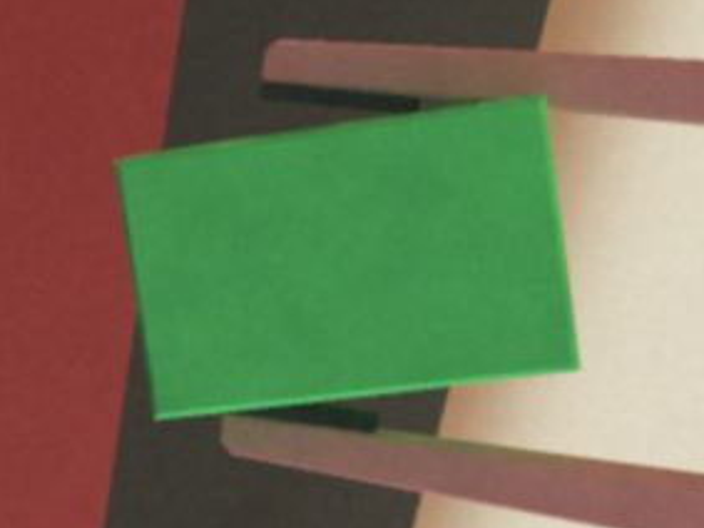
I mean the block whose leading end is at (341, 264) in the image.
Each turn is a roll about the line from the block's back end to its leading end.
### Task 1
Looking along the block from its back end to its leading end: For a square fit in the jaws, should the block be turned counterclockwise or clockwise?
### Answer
Counterclockwise

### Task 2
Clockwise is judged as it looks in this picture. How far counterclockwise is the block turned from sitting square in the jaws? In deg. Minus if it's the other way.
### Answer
15

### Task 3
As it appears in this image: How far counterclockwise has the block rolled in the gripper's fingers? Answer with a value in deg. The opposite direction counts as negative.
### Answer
15

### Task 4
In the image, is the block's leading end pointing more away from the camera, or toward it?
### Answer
Toward
